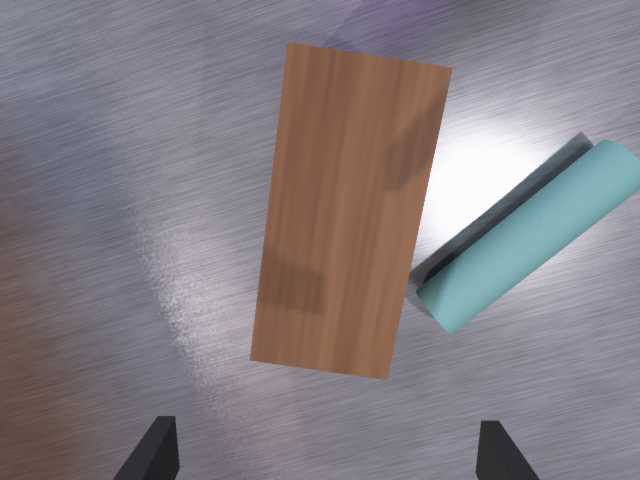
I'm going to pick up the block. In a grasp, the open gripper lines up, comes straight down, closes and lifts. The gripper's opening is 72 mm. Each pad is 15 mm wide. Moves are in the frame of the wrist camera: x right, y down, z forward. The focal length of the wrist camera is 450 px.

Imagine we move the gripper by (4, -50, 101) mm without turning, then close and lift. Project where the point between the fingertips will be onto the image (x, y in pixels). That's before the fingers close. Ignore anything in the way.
(332, 237)

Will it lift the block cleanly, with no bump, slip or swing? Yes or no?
Yes

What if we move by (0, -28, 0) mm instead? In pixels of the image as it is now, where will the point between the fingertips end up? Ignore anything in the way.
(327, 329)

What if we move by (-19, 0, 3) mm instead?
(247, 438)

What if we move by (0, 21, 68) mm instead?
(324, 418)
